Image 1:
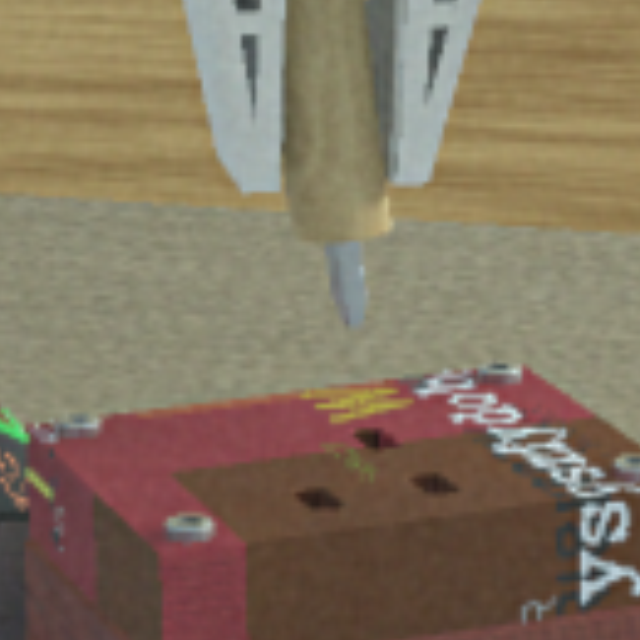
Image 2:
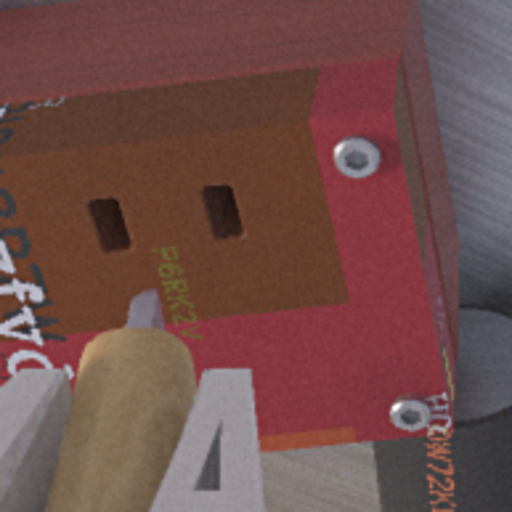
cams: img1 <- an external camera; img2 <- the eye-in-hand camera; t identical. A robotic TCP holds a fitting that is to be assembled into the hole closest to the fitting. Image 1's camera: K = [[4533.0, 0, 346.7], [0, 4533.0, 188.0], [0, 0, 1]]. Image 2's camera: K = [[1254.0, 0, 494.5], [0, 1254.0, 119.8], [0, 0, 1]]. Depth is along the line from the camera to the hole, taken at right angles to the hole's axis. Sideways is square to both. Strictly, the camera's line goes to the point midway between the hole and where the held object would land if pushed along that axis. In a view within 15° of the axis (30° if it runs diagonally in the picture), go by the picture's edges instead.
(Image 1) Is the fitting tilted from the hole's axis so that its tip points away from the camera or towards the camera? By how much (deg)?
Towards, 1°
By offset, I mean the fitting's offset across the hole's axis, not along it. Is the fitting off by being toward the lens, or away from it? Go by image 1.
Toward the lens, 2.3 mm.
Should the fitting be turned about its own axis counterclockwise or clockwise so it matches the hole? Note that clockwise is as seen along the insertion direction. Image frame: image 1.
Counterclockwise
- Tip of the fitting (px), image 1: (352, 324)
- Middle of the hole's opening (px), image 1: (318, 498)
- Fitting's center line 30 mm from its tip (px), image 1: (323, 85)
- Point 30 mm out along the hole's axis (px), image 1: (314, 265)
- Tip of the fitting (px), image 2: (153, 302)
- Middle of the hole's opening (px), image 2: (223, 213)
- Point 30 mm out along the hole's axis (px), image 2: (177, 364)
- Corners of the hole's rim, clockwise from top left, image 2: (201, 188), (231, 185), (245, 237), (216, 240)
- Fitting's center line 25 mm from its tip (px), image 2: (123, 467)
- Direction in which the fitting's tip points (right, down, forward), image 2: [-0.11, -0.53, 0.84]
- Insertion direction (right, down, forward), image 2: [-0.02, -0.50, 0.87]
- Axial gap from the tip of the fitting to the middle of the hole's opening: 23.1 mm
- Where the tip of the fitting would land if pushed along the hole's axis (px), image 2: (191, 192)
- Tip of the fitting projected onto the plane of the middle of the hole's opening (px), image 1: (354, 503)
